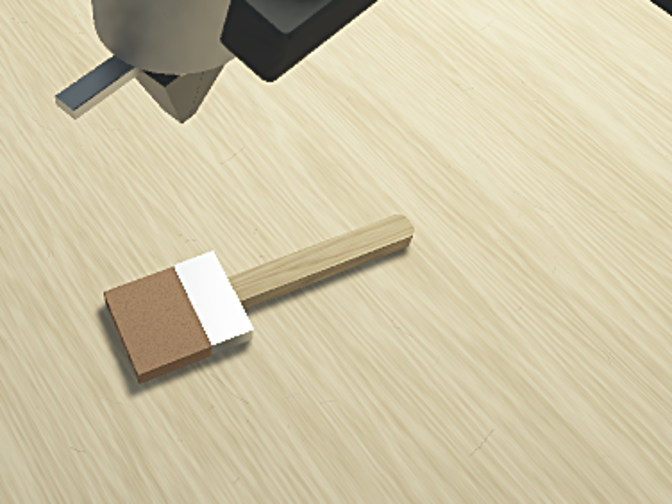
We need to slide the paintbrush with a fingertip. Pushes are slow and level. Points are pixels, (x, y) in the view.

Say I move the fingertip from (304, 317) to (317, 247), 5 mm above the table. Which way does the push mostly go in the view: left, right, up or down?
up

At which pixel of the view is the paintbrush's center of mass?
(233, 294)

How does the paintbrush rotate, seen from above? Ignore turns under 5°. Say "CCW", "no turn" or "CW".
CCW
